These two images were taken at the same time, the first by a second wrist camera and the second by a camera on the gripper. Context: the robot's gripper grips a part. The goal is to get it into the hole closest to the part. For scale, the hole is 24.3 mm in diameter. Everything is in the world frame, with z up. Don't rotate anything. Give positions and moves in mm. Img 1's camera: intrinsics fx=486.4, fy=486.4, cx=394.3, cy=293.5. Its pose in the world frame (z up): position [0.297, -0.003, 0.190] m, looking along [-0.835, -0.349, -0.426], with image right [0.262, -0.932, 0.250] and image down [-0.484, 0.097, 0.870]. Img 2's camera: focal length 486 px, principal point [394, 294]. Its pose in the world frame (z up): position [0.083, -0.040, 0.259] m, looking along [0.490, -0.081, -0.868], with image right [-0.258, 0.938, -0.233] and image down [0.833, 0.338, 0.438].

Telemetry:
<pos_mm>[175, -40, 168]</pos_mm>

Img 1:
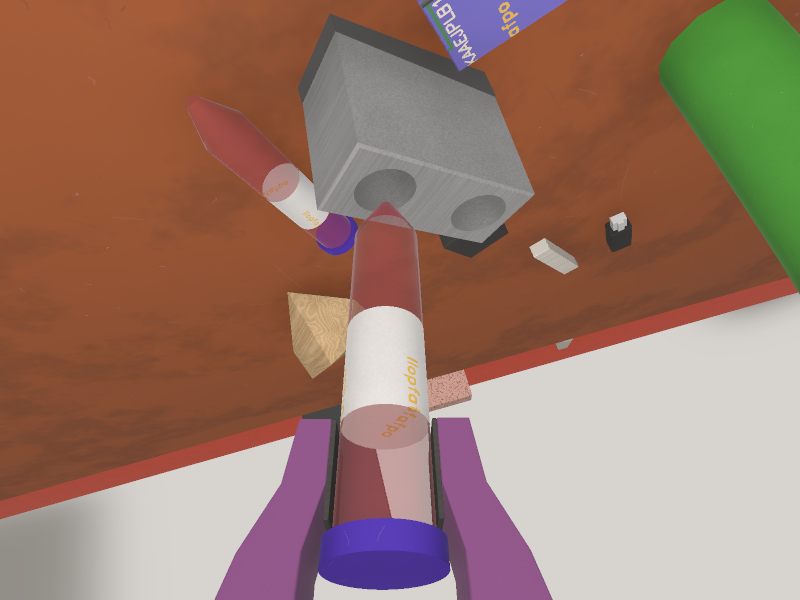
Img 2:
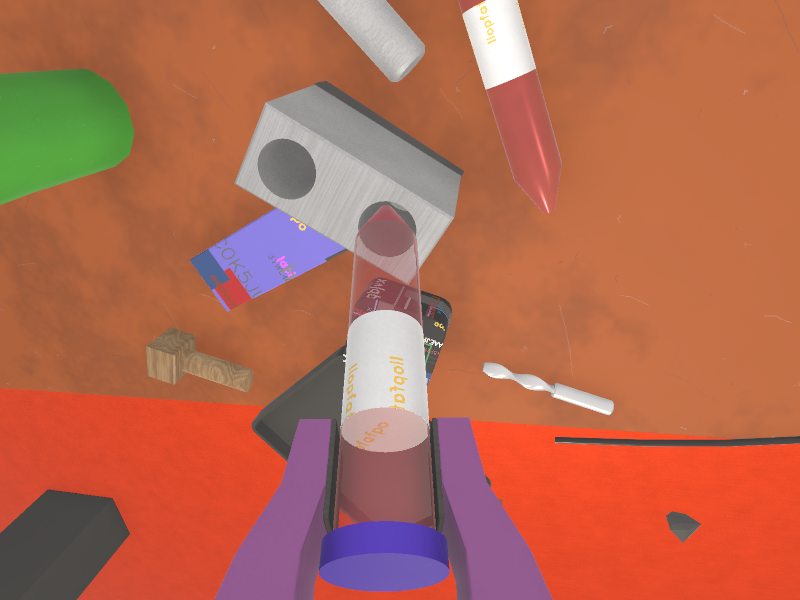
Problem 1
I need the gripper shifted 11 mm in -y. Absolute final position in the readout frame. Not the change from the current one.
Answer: [175, -51, 168]
